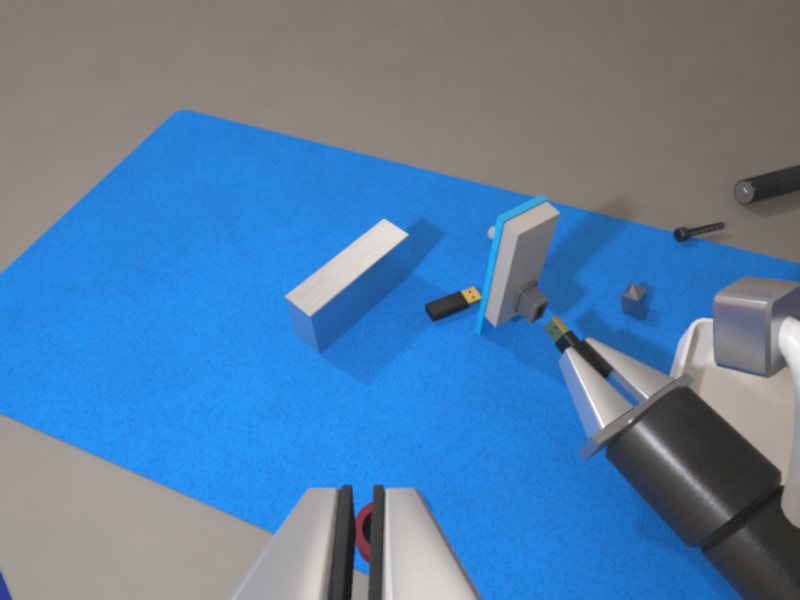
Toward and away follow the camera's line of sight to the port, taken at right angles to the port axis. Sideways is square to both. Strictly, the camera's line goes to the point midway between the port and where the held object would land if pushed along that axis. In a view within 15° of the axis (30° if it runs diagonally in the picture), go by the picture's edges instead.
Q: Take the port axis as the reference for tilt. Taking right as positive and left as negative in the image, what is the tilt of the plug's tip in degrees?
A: 6°
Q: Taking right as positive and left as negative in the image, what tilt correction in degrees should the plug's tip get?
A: -6°
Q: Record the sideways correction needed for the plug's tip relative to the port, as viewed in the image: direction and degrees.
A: Left, 6°
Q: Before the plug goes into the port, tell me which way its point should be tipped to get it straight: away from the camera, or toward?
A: Away
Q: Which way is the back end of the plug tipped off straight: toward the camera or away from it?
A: The back end is tipped away from the camera.
